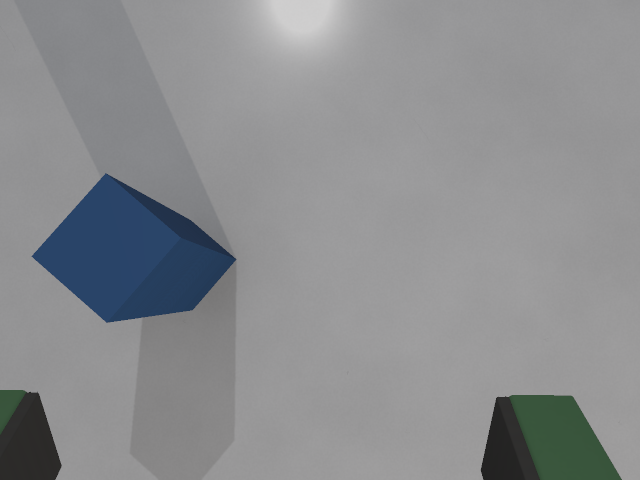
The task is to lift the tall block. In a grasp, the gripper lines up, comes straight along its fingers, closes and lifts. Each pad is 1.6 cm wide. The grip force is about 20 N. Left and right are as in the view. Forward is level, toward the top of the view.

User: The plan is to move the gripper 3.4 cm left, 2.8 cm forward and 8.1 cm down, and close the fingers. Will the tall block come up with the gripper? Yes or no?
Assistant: Yes

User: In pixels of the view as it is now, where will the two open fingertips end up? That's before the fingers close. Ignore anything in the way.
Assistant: (64, 267) and (289, 269)

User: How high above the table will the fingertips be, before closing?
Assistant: 3.8 cm

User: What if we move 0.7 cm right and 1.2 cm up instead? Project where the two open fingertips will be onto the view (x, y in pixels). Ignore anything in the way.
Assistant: (68, 449) and (569, 454)

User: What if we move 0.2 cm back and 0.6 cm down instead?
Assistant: (67, 433) and (477, 437)
